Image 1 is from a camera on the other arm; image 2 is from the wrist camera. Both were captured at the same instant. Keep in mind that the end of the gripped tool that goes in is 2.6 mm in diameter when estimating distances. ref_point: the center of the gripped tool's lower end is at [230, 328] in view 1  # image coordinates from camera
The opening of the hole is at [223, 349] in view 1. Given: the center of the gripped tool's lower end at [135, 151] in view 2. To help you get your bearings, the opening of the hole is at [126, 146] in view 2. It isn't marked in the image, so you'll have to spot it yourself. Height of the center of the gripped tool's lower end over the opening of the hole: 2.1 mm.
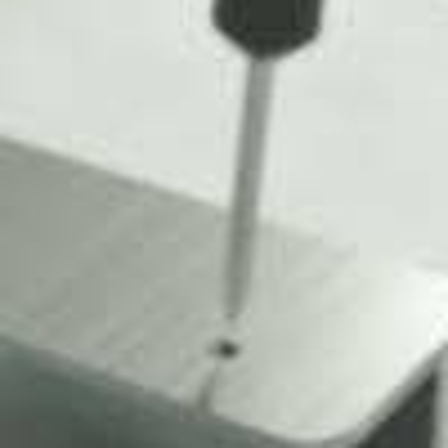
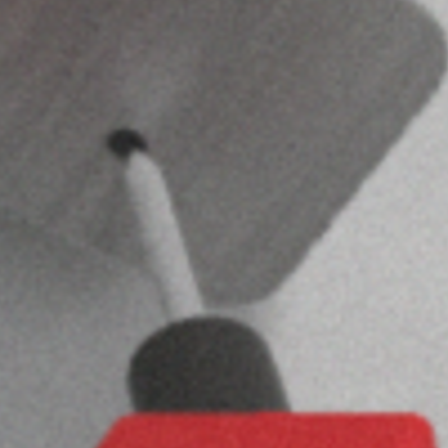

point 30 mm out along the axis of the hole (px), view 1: [218, 61]
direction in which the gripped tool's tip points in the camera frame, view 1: [-0.13, 0.72, 0.68]
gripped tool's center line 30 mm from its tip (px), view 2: [197, 358]
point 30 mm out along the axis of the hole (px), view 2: [134, 337]
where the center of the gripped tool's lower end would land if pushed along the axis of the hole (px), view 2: [135, 140]
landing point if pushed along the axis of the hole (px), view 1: [231, 346]

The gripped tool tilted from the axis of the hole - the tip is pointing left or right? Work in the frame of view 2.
left
